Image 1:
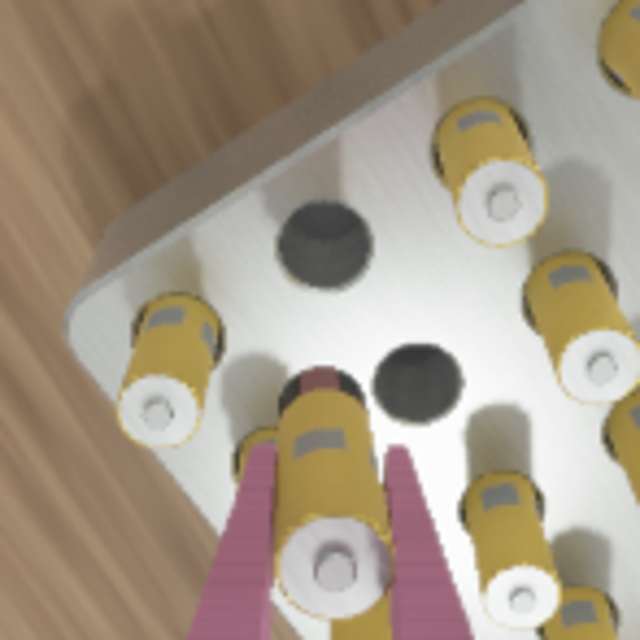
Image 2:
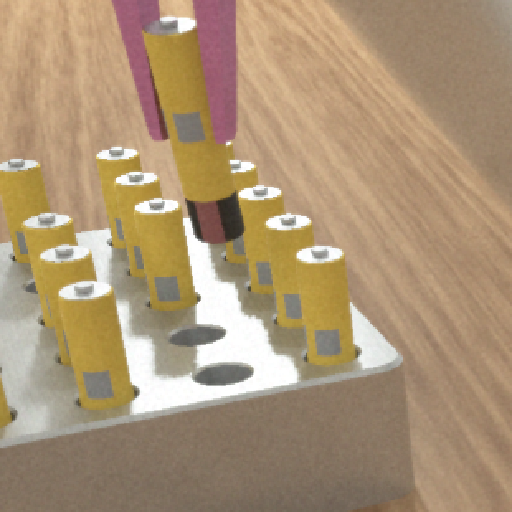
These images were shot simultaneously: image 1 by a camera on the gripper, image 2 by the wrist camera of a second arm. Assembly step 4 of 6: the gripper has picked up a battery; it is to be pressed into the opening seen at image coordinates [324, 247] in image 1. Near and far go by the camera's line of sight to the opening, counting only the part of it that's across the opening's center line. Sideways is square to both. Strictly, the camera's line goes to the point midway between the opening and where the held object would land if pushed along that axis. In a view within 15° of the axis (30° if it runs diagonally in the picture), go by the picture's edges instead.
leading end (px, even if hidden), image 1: [323, 407]
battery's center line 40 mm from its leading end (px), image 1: [333, 548]
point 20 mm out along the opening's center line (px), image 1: [323, 302]
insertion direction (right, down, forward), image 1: [0.00, -0.48, 0.88]
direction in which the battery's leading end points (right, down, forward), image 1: [-0.03, -0.36, 0.93]
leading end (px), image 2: [220, 234]
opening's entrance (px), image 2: [223, 373]
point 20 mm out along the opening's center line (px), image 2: [209, 286]
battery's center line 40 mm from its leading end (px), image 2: [174, 46]
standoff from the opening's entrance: 27.8 mm
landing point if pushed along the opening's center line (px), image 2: [238, 354]
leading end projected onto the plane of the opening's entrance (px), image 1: [324, 318]
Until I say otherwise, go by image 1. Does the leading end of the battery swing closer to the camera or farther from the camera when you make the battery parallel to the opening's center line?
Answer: closer
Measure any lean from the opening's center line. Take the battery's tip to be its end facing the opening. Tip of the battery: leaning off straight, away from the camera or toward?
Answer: Away
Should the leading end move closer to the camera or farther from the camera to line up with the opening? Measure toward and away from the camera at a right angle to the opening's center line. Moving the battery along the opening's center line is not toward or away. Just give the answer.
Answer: closer
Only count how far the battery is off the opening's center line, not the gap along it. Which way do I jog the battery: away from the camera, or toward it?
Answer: toward
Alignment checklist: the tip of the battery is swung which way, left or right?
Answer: left
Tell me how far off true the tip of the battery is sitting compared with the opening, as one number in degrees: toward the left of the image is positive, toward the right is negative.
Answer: 2°
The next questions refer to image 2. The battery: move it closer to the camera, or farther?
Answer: Closer
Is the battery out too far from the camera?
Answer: Yes
